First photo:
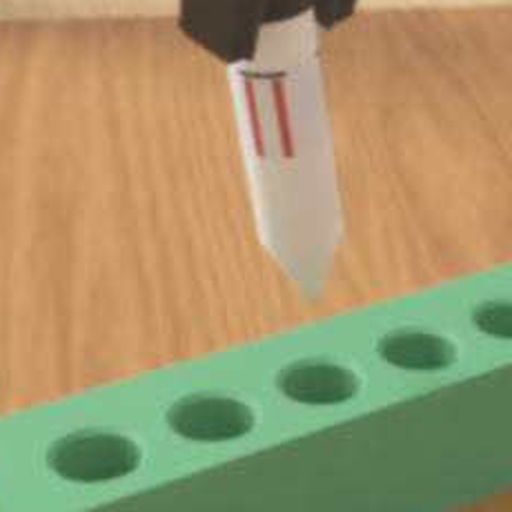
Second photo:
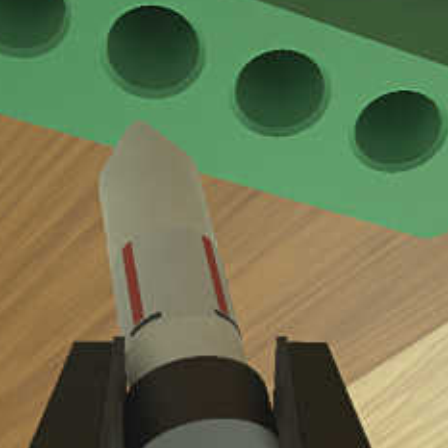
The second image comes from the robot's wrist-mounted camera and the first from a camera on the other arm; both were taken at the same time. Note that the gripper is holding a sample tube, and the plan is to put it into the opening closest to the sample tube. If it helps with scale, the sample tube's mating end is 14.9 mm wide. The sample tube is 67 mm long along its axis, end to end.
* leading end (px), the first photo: (311, 292)
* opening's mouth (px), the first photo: (321, 380)
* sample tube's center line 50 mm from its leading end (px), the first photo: (270, 41)
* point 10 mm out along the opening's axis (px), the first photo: (319, 335)
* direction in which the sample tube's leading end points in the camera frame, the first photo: [0.04, 0.71, 0.70]
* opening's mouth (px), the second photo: (152, 52)
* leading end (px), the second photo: (138, 130)
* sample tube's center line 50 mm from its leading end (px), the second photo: (185, 363)
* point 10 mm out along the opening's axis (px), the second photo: (151, 86)
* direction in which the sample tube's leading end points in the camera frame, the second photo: [-0.17, -0.74, 0.65]
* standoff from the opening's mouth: 17 mm
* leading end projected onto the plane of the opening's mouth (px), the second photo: (142, 70)
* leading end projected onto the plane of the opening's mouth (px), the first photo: (314, 370)

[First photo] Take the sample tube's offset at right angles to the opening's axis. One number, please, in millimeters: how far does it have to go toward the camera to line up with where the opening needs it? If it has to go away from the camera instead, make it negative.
+4 mm

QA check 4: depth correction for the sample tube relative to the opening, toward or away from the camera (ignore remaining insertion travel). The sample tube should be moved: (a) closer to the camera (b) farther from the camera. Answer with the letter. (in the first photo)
a

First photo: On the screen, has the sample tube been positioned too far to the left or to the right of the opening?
It has been positioned too far to the left.

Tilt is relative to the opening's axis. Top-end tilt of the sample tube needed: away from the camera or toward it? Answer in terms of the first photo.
The top end needs tilting 7° away from the camera.

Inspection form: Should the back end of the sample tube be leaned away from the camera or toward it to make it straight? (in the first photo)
The back end should be leaned 7° away from the camera.

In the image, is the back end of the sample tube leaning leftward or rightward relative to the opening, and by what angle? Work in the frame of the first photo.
Leftward, 6°

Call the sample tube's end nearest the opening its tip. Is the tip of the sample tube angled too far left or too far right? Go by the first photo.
Too far right

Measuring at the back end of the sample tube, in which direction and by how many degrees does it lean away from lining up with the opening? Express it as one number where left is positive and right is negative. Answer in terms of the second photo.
-9°

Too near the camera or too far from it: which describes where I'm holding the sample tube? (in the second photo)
Too far from it.

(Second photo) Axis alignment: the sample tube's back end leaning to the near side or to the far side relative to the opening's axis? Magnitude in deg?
near side, 1°

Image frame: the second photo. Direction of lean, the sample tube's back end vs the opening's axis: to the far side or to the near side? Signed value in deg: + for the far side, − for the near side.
-1
